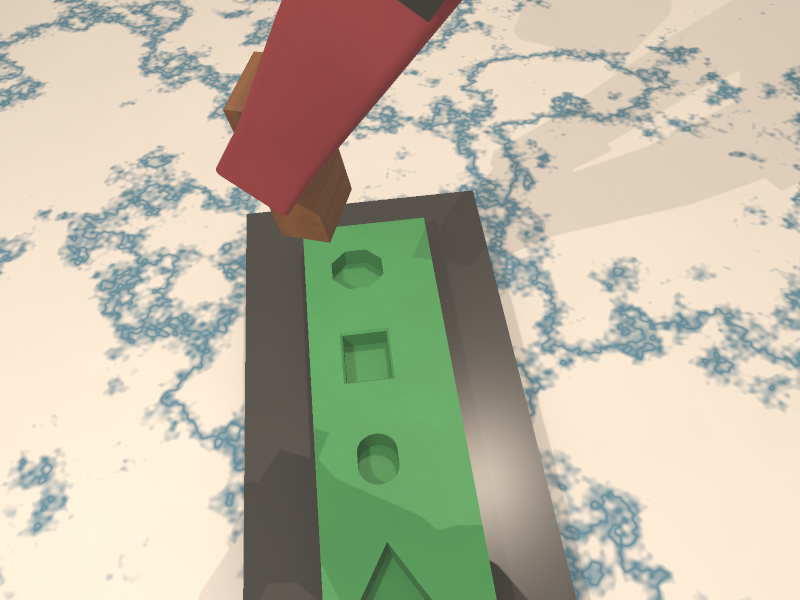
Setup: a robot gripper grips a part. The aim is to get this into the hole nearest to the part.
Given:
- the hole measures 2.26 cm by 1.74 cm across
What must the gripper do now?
Tilt the part's tail end 8 degrees right and 7 degrees away from the camera, pivoting on its tip. Twist it 24 degrees counterclockwise, as seen from its tail end. Move the part 0.0101 m right. Then push it straight in.

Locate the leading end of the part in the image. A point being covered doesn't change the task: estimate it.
[318, 213]

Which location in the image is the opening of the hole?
[366, 354]

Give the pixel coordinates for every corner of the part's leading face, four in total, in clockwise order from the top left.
[308, 187], [348, 193], [328, 241], [287, 235]

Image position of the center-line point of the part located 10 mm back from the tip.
[310, 193]

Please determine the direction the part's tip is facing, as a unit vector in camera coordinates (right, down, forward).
[0.16, 0.52, 0.84]

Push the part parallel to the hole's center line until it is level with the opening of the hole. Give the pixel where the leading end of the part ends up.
[340, 359]
